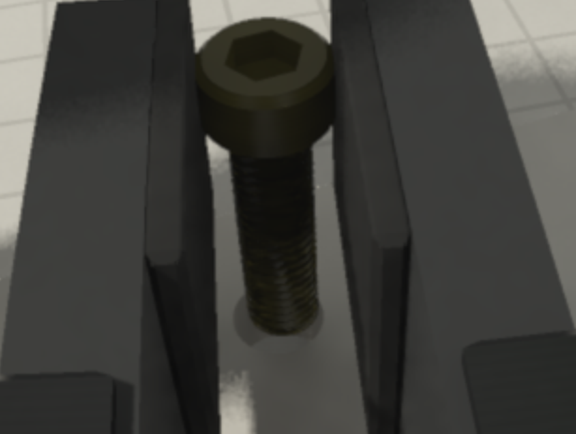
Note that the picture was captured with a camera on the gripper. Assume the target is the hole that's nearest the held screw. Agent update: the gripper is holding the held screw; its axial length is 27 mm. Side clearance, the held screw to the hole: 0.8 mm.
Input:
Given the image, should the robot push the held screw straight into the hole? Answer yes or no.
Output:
Yes. It's lined up and straight, so push it straight in.
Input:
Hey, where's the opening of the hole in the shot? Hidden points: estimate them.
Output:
(278, 316)
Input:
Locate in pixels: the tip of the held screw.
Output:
(283, 309)
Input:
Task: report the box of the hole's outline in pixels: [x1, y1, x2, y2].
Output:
[232, 281, 323, 353]
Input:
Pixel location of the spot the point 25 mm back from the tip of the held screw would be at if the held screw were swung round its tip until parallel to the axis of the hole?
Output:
(265, 73)
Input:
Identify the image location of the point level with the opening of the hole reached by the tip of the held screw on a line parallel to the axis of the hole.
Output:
(284, 320)
